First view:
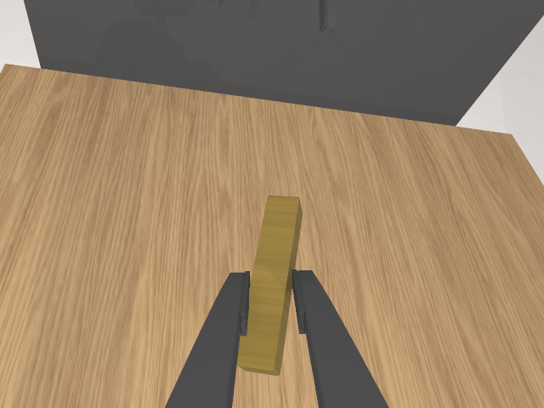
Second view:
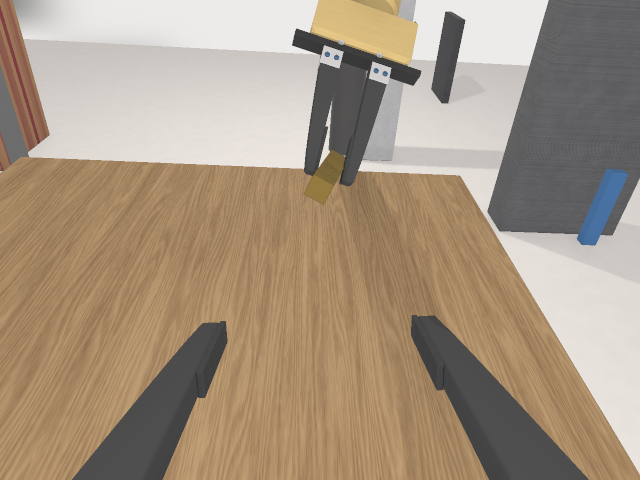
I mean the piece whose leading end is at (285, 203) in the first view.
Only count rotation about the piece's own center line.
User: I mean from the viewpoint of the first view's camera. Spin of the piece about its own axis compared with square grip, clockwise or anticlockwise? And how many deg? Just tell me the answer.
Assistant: anticlockwise, 9 degrees
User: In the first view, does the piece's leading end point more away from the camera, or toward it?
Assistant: away
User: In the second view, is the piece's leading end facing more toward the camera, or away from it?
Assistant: toward
